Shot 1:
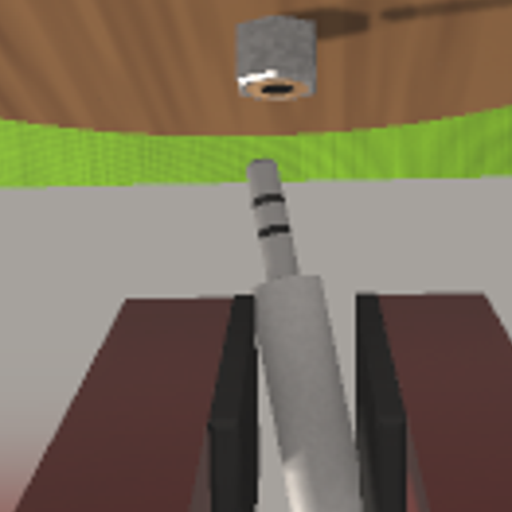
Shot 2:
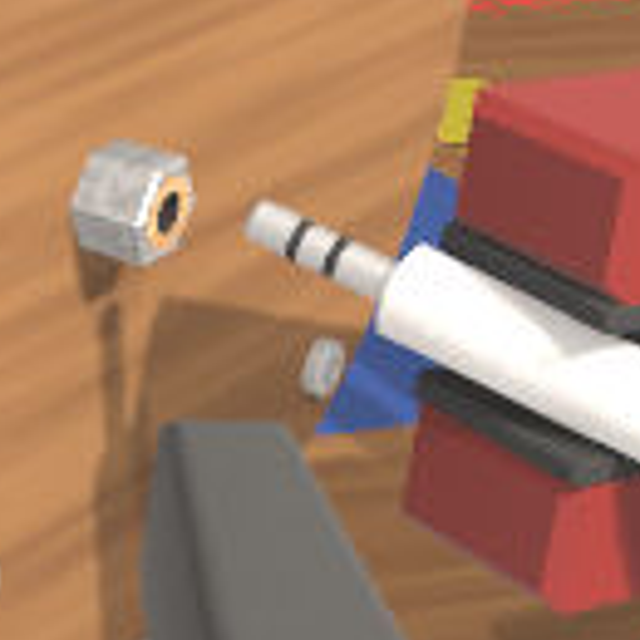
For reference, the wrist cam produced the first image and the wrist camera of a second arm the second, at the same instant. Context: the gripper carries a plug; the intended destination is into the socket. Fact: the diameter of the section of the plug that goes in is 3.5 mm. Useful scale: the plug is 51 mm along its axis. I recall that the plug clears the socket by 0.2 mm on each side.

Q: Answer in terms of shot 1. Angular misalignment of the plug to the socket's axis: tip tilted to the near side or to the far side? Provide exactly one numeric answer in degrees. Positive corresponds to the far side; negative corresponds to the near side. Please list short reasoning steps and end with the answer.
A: If it were straight, the plug would be seen about 74° from end-on
It's seen about 73° from end-on
Its back end leans 74 - 73 = 1° to the near side, so its tip points to the far side
=> 1
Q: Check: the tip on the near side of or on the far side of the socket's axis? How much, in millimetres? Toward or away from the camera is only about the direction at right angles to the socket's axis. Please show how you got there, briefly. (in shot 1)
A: Shot 1: tip at x=260, y=161, socket at x=277, y=89
Shot 2: tip at x=252, y=216, socket at x=168, y=213
Let g be the gap along the axis, d the offset away from shot 1's camera, and s the offset to the right in shot 1
s ≈ -2.0 mm
In shot 1 it looks 7.8 mm out along the axis: 0.95 g + 0.32 d = 7.8
In shot 2 it looks 6.7 mm out along the axis: 0.9 g - 0.41 d + 0.15 s = 6.7
Solving: g = 8.0 mm, d = 0.5 mm
=> 0.5 mm to the far side
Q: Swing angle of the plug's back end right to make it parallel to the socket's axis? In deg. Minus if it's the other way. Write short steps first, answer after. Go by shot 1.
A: Tip at x=260, y=161
30 mm back along its center line: x=314, y=432
If it were straight, that would be at x=263, y=438
The difference has a component of 51.1 px right
At about 9.64 px/mm, that's 51.1 / 9.64 = 5.3 mm
Its back end leans asin(5.3 / 30) = 10° that way, so its tip points left
=> -10
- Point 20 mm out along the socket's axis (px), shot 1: x=279, y=268
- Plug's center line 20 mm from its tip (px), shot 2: x=468, y=321
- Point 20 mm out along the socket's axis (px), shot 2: x=384, y=276
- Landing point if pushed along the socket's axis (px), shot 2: x=167, y=192
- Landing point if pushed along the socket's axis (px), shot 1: x=259, y=91
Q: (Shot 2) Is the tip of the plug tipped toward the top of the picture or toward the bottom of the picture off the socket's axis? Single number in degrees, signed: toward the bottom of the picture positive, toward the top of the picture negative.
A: -9
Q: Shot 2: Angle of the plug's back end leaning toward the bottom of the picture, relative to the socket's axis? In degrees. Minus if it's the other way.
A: 9
